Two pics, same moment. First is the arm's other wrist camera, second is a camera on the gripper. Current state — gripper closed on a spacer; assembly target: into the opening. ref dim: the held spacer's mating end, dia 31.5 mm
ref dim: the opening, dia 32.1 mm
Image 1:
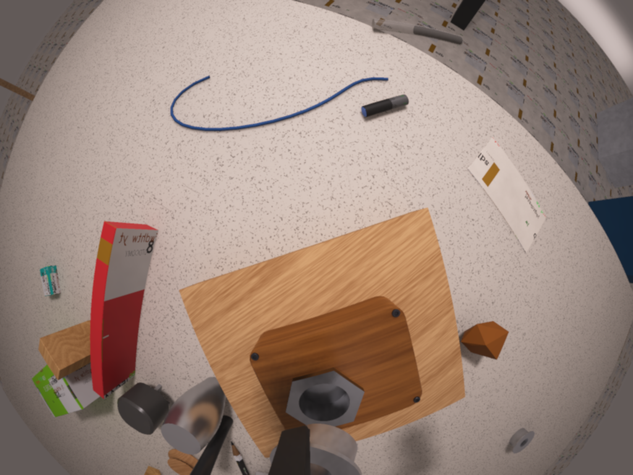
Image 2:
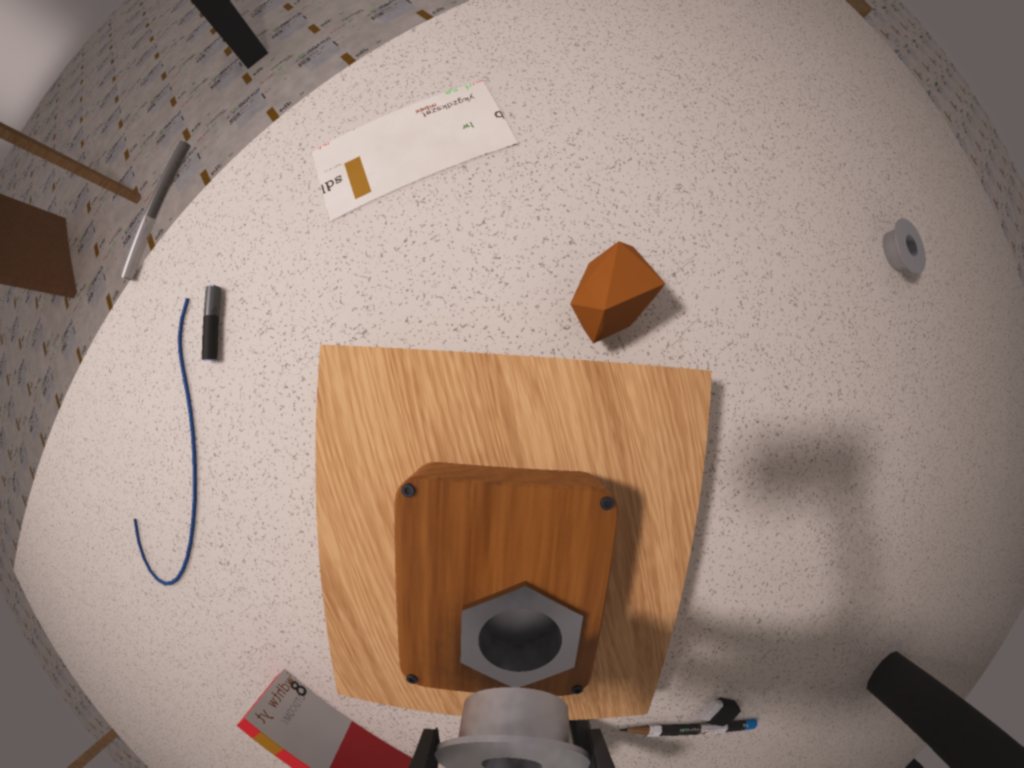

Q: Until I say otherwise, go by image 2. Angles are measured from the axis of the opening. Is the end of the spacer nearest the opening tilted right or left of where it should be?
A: right
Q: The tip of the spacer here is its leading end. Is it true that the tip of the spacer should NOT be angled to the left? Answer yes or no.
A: no
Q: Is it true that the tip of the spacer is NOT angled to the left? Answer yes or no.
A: yes
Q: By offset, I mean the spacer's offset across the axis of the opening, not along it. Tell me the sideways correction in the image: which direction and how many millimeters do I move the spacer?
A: Right, 2.0 mm
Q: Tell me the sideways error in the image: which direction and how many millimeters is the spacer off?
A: Left, 2.0 mm
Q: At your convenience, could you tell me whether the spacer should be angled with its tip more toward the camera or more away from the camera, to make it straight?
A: Away
